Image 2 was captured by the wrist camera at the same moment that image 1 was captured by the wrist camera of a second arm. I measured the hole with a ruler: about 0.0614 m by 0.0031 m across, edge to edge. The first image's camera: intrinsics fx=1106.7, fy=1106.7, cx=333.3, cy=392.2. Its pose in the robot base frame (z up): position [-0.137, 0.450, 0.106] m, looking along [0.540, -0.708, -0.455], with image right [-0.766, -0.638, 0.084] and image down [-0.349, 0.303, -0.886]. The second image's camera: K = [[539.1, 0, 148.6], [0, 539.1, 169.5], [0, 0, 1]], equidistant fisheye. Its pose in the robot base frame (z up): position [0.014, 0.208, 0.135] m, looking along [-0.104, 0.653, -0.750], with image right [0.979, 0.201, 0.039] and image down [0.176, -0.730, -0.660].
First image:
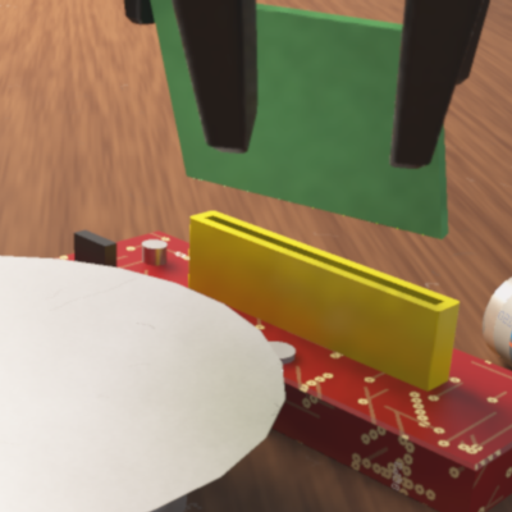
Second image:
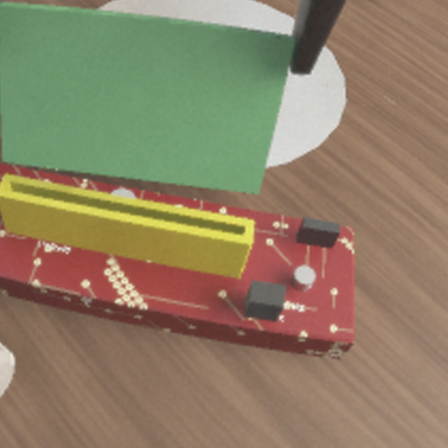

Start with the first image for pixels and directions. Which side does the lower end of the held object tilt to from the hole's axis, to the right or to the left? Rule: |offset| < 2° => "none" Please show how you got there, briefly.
Lower end at (309, 203)
30 mm back along its center line: (290, 56)
If it were straight, that would be at (321, 46)
The difference has a component of 29.6 px to the left
At about 5.52 px/mm, that's 29.6 / 5.52 = 5.4 mm
Its rear end leans asin(5.4 / 30) = 10° that way, so its lower end points to the right
=> right
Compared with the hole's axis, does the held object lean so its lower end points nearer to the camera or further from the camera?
further
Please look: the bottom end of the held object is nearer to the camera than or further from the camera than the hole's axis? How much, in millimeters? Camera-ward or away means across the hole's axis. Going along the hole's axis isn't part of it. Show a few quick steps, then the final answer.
The first image: lower end at (309, 203), hole at (315, 256)
The second image: lower end at (129, 175), hole at (122, 208)
Let g be the gap along the axis, d the offset away from the first image's camera, and s the offset to the right in the first image
s ≈ -2.1 mm
In the first image it looks 10.2 mm out along the axis: 0.94 g + 0.34 d = 10.2
In the second image it looks 7.5 mm out along the axis: 0.61 g - 0.72 d - 0.35 s = 7.5
Solving: g = 10.9 mm, d = -0.2 mm
=> 0.2 mm nearer
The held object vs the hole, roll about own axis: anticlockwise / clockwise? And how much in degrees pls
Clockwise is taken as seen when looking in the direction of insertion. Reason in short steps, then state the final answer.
Across its lower end, its midline runs from (190, 174) to (444, 237)
Matched to the hole, that would run from (201, 167) to (435, 245)
So it's rolled about 6° anticlockwise
=> 6° anticlockwise
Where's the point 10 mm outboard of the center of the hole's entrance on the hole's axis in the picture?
(319, 208)
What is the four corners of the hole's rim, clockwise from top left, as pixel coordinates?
(202, 217), (213, 215), (445, 301), (435, 305)
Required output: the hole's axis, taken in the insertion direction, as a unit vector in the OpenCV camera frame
[-0.08, 0.89, 0.46]
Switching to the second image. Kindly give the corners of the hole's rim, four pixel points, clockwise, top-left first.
(9, 181), (245, 225), (244, 236), (5, 190)
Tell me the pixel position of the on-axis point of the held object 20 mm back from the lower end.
(137, 98)
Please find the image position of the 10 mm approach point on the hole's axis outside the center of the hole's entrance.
(122, 182)
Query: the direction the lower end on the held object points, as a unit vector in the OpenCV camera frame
[-0.10, 0.83, 0.54]
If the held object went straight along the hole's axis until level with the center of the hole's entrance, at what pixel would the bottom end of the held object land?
(129, 204)
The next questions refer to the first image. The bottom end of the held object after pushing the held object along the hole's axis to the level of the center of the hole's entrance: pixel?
(305, 256)
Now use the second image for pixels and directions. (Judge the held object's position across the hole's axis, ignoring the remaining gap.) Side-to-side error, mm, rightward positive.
1.8 mm
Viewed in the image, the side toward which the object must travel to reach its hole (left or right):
Left
